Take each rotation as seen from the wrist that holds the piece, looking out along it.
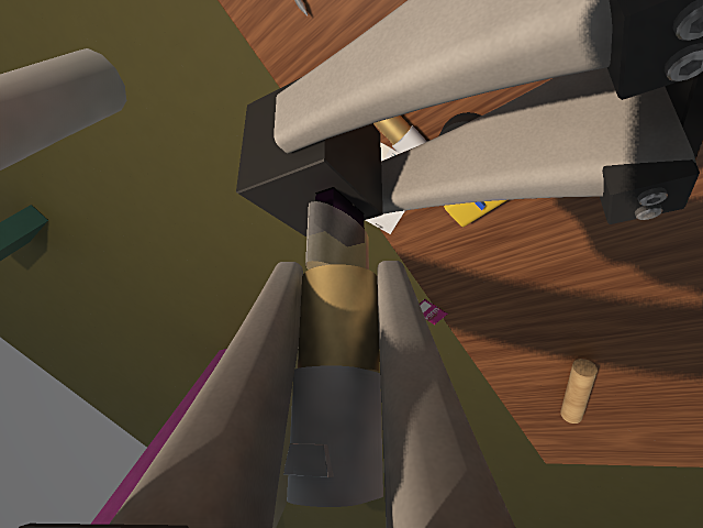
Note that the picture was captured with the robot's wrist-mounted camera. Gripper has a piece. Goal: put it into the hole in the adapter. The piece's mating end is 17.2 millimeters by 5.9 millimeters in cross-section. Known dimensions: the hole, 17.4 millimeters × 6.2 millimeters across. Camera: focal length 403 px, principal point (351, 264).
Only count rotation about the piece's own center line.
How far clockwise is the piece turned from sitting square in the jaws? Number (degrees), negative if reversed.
-28

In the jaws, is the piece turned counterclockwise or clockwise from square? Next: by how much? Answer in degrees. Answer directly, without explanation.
28° counterclockwise
